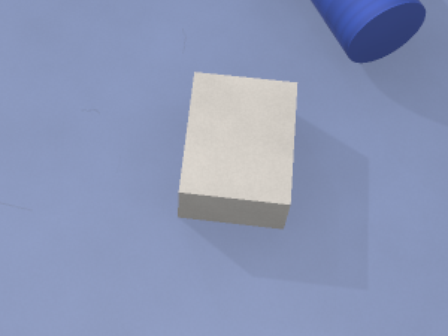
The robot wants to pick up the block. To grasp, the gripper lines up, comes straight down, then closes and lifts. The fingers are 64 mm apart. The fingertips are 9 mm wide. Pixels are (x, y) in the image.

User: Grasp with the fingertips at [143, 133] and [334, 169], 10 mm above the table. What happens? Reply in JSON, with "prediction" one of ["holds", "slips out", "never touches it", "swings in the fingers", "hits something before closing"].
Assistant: {"prediction": "holds"}
